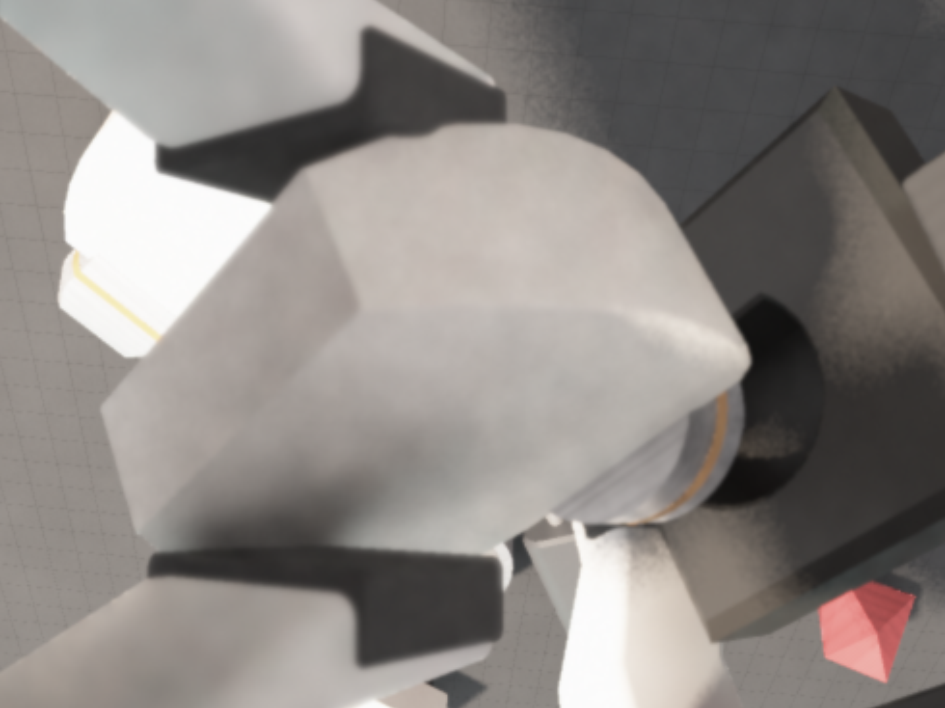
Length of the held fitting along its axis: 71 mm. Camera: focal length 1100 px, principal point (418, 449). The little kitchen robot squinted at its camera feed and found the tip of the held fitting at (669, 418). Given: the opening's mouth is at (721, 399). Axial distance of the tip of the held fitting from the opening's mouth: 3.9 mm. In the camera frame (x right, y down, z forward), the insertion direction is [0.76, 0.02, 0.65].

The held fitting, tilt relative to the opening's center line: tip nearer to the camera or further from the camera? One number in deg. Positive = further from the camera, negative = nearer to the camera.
6

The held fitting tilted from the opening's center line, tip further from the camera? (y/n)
yes

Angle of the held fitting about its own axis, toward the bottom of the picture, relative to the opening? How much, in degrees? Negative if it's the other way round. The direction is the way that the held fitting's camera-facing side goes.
-1

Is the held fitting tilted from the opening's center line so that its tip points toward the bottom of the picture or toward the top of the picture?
down

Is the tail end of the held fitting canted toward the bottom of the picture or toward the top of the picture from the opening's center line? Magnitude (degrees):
up, 2°

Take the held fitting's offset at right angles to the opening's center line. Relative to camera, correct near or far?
Near

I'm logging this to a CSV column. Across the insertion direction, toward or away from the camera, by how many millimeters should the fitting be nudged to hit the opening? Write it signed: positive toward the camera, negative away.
4.9

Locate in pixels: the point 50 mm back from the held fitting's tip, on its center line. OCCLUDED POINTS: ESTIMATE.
(395, 386)

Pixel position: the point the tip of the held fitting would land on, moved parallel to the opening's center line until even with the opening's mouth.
(687, 419)

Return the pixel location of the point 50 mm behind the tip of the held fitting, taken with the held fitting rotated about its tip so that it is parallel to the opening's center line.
(362, 400)
